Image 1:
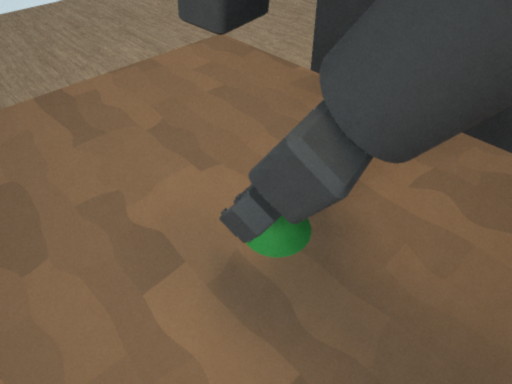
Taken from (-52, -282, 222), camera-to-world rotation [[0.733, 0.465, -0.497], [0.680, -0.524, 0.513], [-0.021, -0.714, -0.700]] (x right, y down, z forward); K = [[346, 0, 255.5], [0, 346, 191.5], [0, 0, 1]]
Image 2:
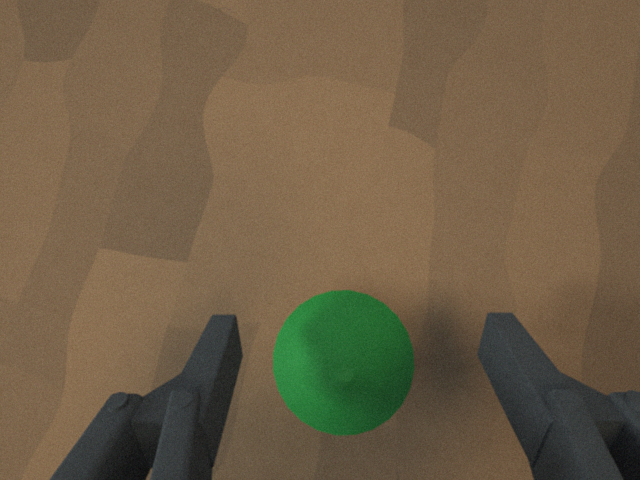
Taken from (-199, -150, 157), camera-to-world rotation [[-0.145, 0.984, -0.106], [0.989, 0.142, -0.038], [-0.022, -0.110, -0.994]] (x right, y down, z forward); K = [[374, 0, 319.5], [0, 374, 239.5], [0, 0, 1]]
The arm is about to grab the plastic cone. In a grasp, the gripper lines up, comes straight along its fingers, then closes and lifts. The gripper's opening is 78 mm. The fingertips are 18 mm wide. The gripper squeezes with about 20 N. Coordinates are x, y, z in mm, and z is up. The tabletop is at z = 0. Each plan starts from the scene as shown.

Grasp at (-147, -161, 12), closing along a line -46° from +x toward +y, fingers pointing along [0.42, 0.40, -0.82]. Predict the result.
A finger hits the plastic cone on the way in.

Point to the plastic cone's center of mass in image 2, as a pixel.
(343, 364)

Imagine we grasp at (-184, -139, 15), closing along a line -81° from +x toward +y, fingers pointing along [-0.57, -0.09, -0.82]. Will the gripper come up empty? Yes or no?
Yes
